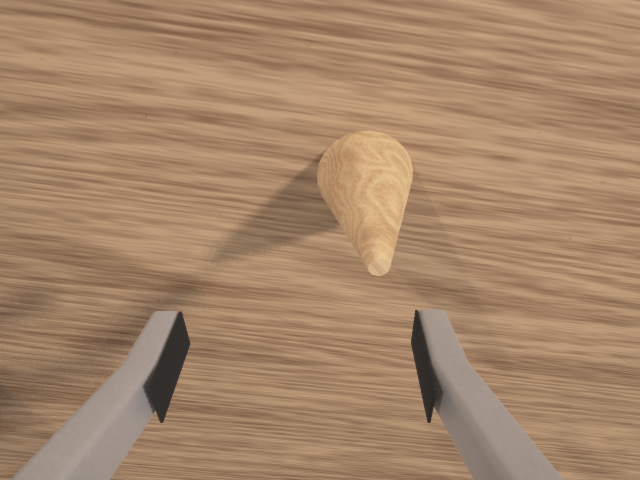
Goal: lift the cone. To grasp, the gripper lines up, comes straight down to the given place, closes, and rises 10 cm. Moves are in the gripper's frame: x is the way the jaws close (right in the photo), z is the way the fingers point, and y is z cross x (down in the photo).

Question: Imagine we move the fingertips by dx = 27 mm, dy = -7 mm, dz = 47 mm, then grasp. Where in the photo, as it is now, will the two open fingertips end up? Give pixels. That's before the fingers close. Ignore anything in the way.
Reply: (286, 222) and (466, 220)

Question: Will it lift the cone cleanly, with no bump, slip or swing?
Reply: Yes.
